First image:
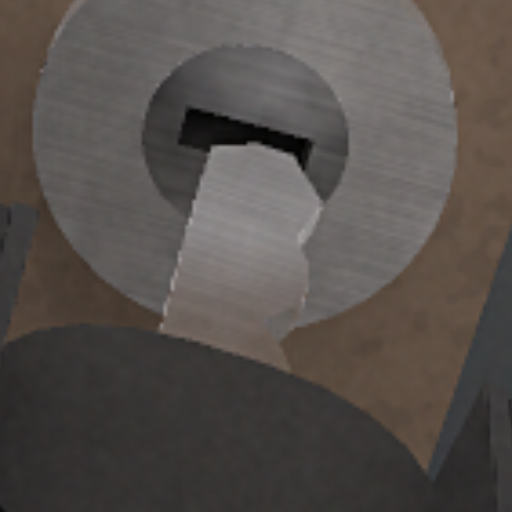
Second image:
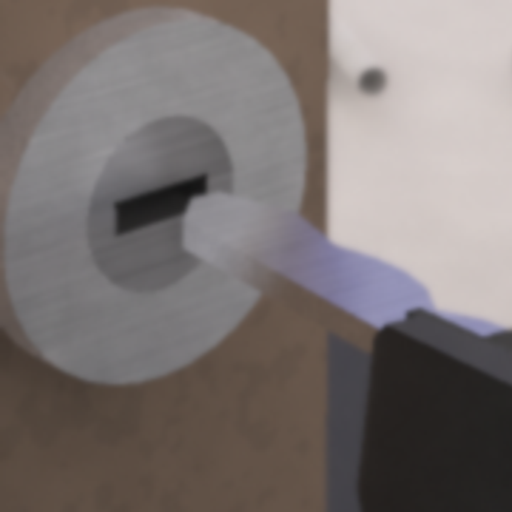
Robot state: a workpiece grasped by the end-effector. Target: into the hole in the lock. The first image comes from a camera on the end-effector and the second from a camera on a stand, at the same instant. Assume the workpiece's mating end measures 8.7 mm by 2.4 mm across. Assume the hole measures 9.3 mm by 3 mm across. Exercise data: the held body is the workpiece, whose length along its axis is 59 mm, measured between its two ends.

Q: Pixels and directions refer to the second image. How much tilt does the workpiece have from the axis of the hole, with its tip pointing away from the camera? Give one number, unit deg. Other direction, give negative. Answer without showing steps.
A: 2
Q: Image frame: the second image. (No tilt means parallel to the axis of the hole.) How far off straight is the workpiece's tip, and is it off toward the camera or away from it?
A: 2°, away from the camera
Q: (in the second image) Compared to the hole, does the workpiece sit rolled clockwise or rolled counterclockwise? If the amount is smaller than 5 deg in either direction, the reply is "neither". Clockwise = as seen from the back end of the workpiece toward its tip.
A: neither
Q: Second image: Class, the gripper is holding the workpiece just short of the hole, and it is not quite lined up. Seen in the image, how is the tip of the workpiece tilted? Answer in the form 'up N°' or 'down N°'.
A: up 3°
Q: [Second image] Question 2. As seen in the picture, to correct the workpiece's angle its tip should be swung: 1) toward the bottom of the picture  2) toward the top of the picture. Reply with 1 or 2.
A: 1
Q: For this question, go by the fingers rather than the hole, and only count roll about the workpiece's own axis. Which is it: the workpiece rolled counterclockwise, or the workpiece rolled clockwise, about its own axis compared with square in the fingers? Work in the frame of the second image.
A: counterclockwise
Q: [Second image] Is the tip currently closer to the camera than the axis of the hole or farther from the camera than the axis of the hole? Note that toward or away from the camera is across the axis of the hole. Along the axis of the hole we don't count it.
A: farther
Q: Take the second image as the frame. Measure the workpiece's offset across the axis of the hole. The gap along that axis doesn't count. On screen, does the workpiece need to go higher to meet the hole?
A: No
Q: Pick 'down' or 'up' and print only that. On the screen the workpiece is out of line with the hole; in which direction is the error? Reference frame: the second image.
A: up
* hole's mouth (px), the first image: [245, 141]
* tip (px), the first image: [270, 164]
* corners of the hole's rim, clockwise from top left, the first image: [187, 105], [314, 140], [303, 177], [177, 143]
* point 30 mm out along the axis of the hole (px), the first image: [228, 325]
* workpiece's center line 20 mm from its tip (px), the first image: [243, 287]
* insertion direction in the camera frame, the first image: [-0.04, -0.45, 0.89]
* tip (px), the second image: [205, 209]
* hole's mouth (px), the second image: [161, 204]
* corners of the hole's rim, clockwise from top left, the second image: [113, 202], [207, 172], [207, 206], [114, 237]
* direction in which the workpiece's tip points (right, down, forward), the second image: [-0.74, -0.35, 0.57]
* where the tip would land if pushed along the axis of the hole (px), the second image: [180, 197]
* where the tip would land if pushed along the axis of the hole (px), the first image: [271, 148]
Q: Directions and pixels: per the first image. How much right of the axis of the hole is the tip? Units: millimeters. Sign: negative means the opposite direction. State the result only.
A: 1.9
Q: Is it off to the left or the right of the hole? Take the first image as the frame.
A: right
